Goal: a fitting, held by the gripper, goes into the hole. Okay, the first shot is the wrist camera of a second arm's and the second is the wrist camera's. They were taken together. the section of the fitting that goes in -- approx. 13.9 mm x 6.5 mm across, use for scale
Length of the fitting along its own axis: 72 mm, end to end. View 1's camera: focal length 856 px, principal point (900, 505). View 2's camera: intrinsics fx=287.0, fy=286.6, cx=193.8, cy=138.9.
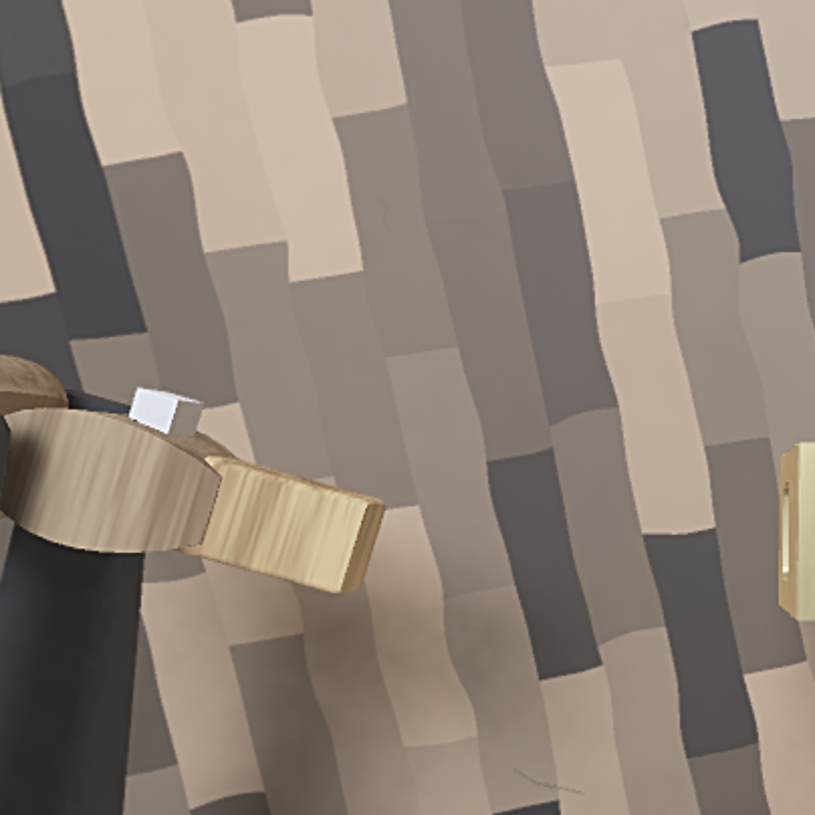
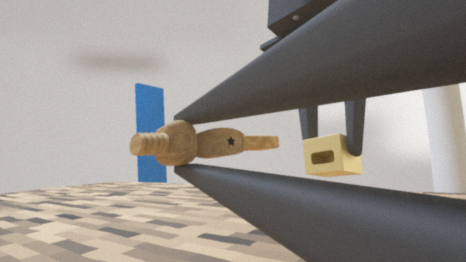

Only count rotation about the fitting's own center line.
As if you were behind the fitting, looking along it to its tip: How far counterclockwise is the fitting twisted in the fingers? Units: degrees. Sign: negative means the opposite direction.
7
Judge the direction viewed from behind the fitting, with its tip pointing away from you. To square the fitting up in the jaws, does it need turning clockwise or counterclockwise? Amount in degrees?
Clockwise, 7°
